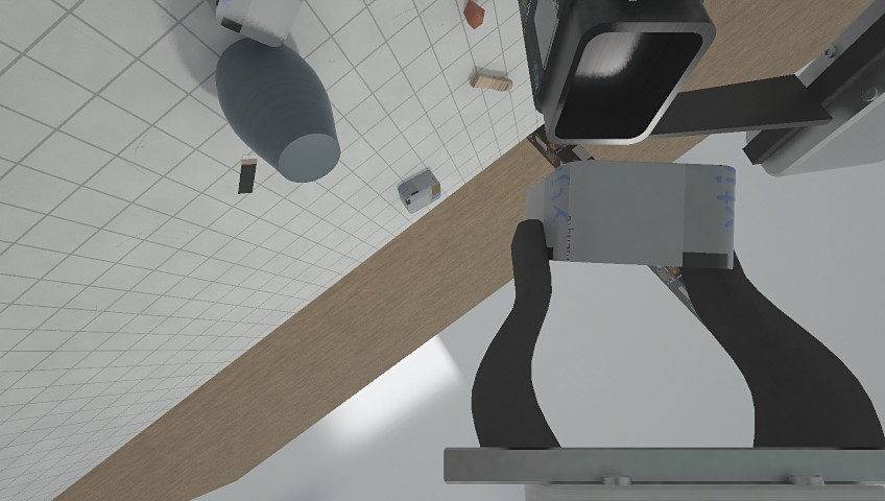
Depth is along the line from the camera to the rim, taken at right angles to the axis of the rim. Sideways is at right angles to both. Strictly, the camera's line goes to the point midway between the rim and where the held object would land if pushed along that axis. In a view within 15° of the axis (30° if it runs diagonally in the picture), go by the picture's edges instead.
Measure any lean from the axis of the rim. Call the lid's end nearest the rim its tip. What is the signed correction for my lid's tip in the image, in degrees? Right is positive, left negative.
-15.5°

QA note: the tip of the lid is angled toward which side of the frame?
Right

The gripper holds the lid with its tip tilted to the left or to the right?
The tip is tilted to the right.

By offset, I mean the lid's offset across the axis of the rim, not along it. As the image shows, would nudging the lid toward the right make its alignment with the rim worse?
No

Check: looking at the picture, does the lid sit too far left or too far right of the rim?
Too far left

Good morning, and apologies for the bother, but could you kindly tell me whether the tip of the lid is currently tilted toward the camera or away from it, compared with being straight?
Toward
